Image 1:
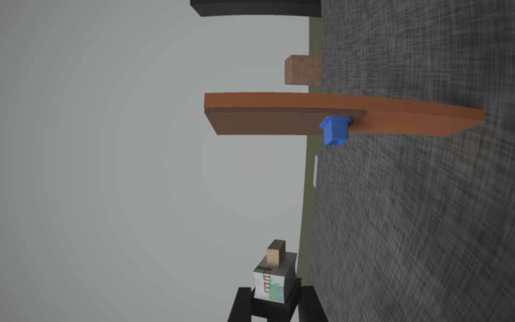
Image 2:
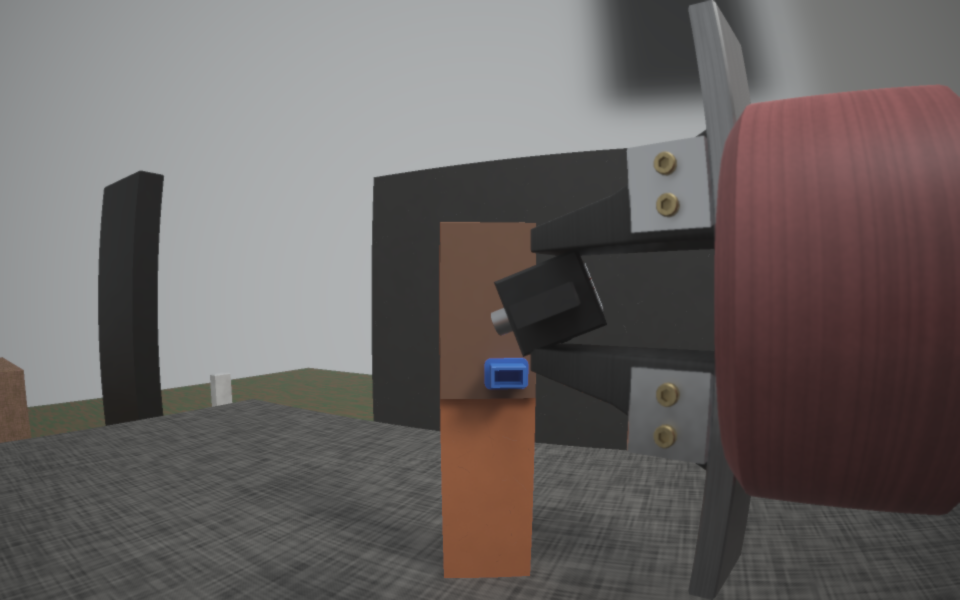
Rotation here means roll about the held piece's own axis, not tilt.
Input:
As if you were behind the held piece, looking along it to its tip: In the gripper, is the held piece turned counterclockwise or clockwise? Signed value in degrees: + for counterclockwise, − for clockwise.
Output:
21
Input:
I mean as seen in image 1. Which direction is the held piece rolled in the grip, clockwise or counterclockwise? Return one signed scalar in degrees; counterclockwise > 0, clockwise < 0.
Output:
-21
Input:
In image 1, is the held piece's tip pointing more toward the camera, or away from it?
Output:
Toward
